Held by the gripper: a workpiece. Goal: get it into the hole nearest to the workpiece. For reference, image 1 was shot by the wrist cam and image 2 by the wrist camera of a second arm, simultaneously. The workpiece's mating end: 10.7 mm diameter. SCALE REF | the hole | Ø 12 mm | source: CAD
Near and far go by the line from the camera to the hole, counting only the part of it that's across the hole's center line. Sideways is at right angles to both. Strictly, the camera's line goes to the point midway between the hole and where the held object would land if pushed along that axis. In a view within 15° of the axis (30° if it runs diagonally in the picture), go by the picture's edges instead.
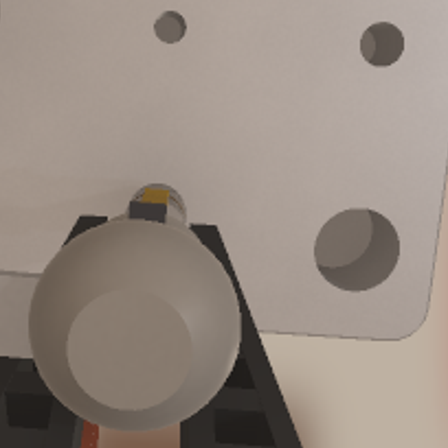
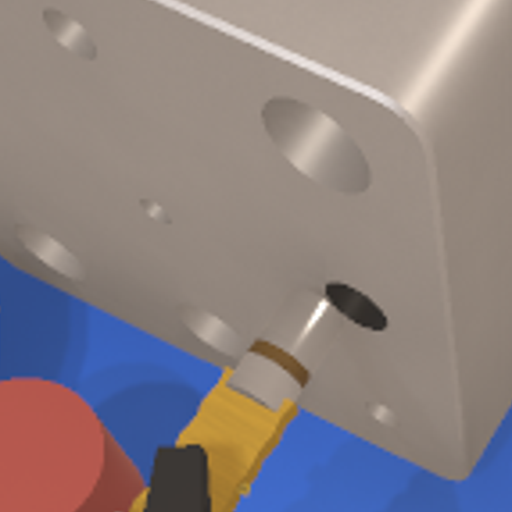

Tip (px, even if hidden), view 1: [157, 210]
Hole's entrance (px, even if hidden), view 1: [153, 235]
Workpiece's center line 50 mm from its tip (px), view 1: [143, 281]
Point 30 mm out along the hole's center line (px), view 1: [156, 281]
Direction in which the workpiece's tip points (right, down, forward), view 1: [0.04, -0.11, 0.99]
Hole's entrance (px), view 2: [356, 306]
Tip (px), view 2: [318, 306]
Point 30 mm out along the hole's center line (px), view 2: [262, 450]
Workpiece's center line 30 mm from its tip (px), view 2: [220, 452]
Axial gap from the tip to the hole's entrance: 3 mm
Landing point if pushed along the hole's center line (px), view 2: [327, 292]
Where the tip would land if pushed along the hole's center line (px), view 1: [156, 207]
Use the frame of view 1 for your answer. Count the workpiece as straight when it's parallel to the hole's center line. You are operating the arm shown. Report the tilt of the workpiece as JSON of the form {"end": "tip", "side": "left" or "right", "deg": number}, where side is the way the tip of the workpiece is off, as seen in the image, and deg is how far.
{"end": "tip", "side": "right", "deg": 3}
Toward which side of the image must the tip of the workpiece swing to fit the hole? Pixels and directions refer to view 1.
Left
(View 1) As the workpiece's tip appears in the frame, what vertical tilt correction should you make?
Tip tilted up
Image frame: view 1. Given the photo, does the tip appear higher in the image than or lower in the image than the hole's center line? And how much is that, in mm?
Higher, 5 mm
